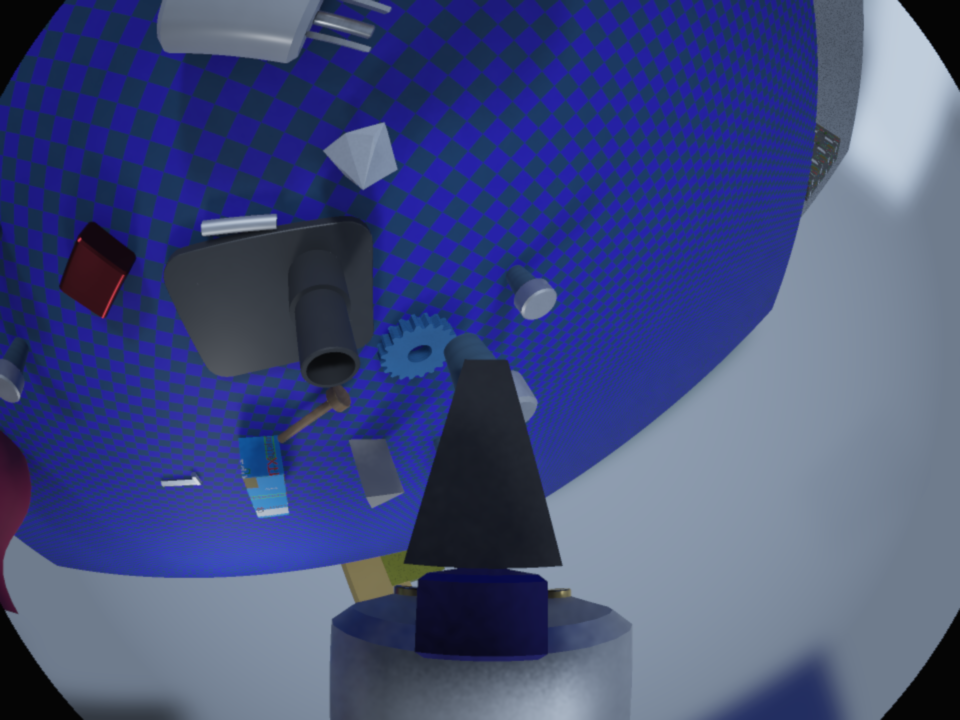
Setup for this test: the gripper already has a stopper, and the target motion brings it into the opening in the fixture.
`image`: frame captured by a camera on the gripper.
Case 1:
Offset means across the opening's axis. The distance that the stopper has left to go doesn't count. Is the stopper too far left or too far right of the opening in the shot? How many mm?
Right, 40.1 mm
